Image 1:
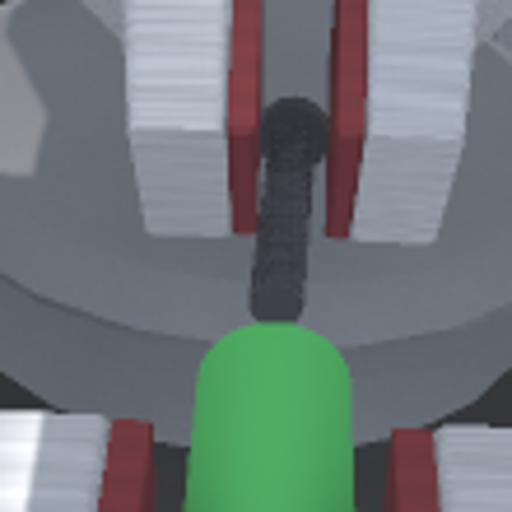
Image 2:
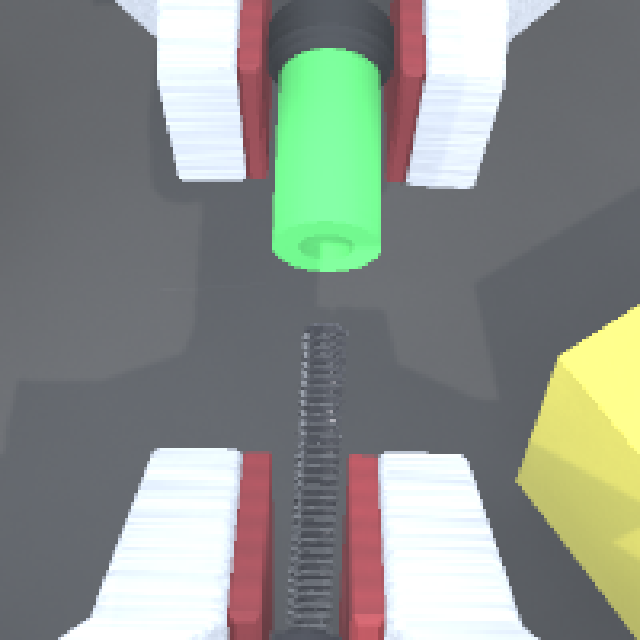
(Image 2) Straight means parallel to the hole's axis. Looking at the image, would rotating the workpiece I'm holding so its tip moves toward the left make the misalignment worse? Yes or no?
No
